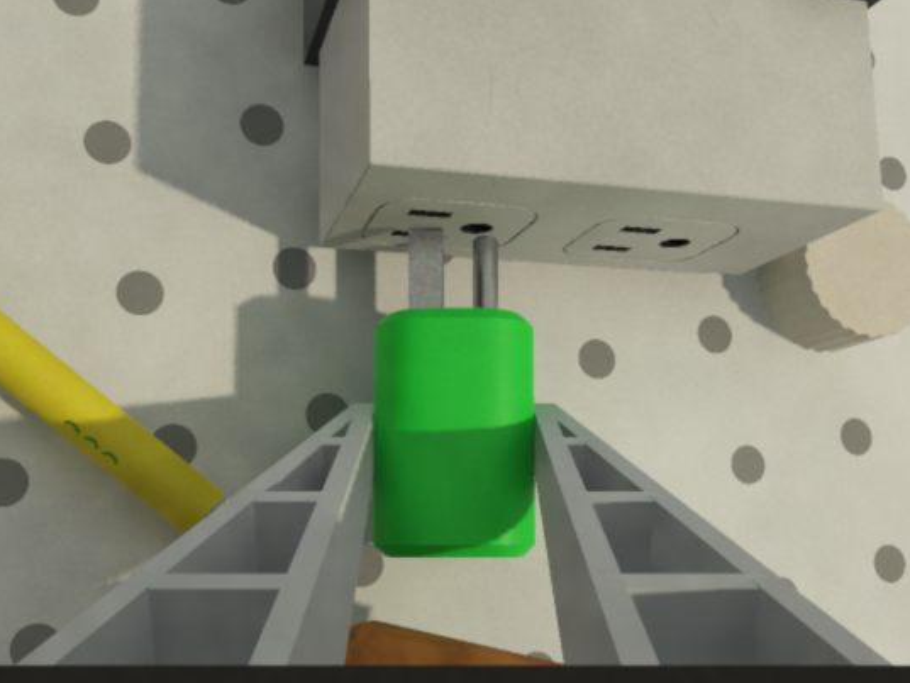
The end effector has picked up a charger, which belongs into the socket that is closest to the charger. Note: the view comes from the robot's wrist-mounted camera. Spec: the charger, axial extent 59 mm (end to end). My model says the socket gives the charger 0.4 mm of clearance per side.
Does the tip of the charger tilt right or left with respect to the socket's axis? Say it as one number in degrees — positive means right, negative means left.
1.2
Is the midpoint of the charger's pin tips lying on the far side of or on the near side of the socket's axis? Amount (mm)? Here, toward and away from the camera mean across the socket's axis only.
0 mm
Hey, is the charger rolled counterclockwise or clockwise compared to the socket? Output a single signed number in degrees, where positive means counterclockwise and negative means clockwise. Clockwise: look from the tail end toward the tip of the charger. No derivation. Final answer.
17.1
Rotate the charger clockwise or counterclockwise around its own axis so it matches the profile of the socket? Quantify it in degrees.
Clockwise, 17.1°
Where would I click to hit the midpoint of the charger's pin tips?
(454,238)
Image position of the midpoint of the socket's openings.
(447,226)
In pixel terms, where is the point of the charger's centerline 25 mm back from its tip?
(454,369)
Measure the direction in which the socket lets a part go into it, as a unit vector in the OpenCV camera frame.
[-0.02, -0.99, 0.14]
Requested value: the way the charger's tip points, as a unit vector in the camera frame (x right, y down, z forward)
[0.00, -0.99, 0.13]
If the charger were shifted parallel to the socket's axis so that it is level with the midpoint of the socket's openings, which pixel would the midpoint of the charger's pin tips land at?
(453,225)
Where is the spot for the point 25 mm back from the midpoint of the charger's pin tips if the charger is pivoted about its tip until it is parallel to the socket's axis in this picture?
(456,369)
